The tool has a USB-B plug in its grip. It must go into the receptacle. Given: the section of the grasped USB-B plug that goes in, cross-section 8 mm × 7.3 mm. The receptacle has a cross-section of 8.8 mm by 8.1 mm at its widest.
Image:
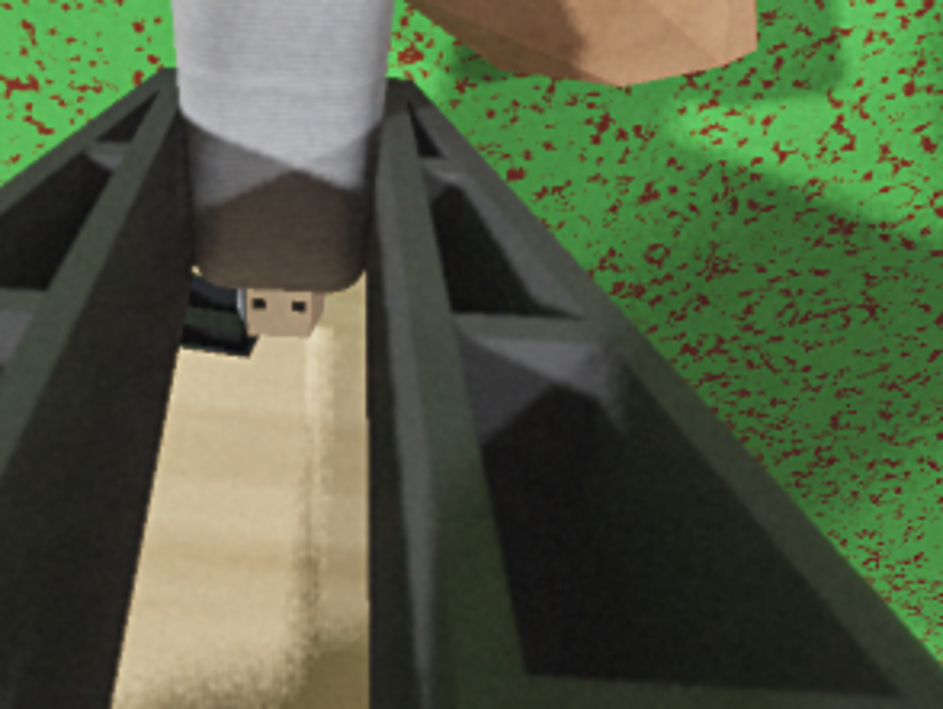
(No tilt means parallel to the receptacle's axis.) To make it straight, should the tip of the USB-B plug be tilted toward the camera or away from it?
The tip should be tilted 14.7° toward the camera.
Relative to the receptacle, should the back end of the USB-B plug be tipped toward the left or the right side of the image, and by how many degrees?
Toward the right side, 12.8 degrees
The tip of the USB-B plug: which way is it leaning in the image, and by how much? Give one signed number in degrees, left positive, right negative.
-12.8°
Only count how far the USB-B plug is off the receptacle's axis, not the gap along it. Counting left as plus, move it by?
5.6 mm
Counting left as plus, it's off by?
-5.6 mm
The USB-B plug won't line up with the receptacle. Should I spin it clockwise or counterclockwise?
Spin it 5.0° counterclockwise.
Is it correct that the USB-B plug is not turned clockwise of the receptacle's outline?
No
